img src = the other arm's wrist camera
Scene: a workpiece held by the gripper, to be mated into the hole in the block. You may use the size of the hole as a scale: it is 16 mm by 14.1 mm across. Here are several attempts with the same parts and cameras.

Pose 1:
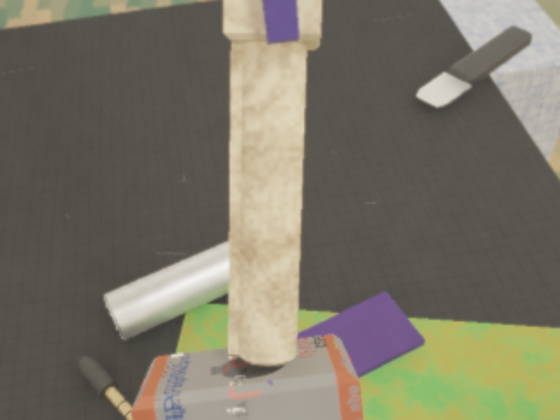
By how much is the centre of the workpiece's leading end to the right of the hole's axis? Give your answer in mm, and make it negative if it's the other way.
+3.3
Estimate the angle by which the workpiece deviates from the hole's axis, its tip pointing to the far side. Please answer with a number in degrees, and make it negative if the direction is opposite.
+1
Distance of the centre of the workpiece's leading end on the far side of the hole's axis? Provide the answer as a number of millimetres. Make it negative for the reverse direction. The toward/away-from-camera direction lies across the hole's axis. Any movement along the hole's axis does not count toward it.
+1.7
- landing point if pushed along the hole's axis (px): [267, 361]
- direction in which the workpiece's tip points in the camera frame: [-0.02, 0.98, 0.22]

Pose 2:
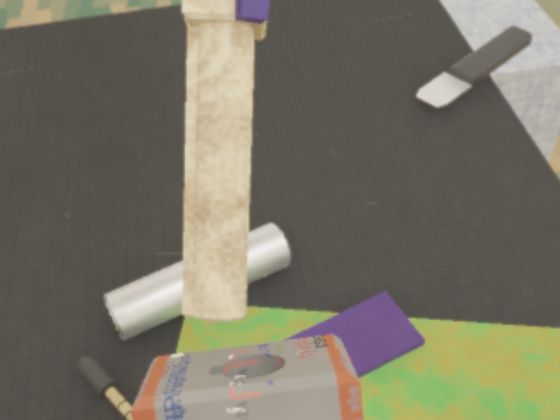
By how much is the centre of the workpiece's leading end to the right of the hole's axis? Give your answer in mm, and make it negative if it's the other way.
-5.8
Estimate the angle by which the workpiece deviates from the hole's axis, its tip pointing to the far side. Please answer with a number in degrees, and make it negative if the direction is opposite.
-5
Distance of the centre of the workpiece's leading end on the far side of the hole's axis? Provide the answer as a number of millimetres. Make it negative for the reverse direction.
+12.5
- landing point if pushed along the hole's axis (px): [223, 351]
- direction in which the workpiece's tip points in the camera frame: [-0.03, 0.99, 0.10]

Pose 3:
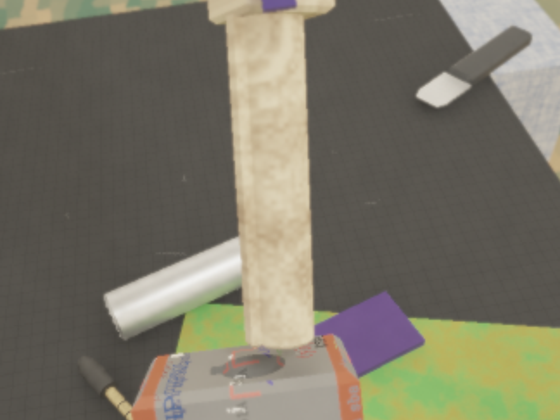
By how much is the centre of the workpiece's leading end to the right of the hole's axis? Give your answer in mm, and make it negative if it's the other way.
+7.4
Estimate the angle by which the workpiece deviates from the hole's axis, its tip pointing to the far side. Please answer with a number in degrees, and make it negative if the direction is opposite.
+2
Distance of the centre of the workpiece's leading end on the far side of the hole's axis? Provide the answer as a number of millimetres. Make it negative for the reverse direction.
-0.5
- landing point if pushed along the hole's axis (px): [287, 362]
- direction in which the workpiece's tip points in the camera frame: [0.05, 0.97, 0.24]

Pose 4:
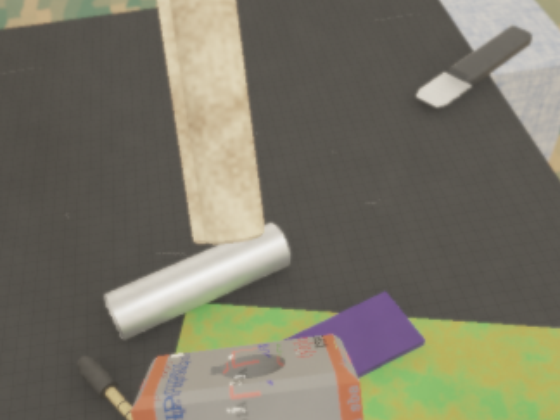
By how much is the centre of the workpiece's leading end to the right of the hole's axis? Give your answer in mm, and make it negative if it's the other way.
0.0
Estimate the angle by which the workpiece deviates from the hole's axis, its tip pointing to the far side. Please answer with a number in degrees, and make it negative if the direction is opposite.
0
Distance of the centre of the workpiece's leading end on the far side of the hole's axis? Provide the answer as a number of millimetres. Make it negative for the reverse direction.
0.0
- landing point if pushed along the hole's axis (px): [252, 365]
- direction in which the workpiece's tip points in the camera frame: [0.13, 0.97, 0.20]

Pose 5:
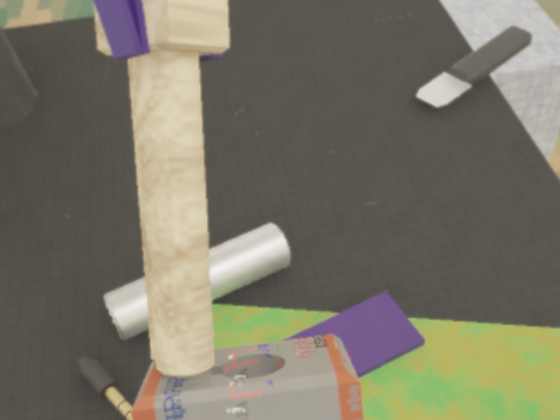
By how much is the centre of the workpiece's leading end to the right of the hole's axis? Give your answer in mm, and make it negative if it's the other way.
-13.9
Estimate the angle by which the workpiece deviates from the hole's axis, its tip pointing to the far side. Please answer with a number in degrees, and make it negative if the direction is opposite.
+3
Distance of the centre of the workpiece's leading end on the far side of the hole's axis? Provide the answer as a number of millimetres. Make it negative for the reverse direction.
+2.3
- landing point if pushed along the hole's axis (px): [186, 372]
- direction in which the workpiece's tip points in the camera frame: [0.03, 0.97, 0.25]

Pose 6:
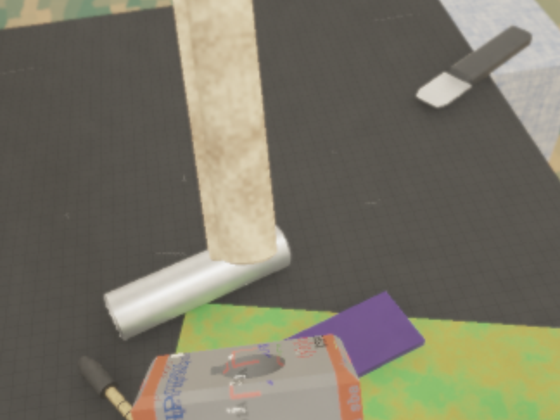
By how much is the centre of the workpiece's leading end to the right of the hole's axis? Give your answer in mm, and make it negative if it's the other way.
+2.4
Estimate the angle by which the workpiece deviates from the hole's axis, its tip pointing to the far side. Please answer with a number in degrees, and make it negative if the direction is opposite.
+8
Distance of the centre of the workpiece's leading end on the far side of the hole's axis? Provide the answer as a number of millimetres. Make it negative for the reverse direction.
+5.4
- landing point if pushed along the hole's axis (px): [262, 355]
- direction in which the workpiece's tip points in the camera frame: [0.11, 0.94, 0.33]

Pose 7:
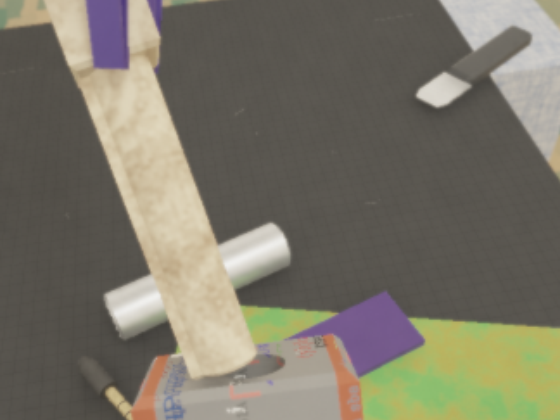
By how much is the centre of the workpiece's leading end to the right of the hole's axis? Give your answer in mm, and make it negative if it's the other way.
-4.7
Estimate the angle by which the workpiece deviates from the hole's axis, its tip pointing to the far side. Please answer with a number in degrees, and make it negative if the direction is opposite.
-6
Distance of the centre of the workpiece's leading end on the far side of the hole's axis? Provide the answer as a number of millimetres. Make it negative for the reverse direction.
-2.6
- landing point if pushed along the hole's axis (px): [230, 373]
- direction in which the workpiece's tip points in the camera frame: [0.34, 0.94, 0.10]

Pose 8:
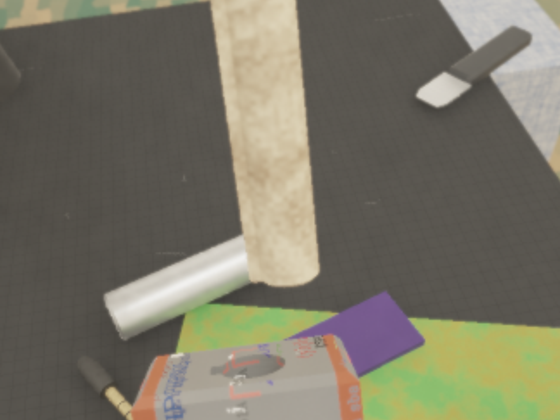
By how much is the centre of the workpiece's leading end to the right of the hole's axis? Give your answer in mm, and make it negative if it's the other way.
+10.0
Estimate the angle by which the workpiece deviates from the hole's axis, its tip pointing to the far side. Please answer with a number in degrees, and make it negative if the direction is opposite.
+13
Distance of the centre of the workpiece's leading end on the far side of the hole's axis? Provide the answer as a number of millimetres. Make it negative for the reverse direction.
+0.2
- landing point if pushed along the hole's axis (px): [299, 359]
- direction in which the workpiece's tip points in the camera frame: [0.12, 0.90, 0.41]
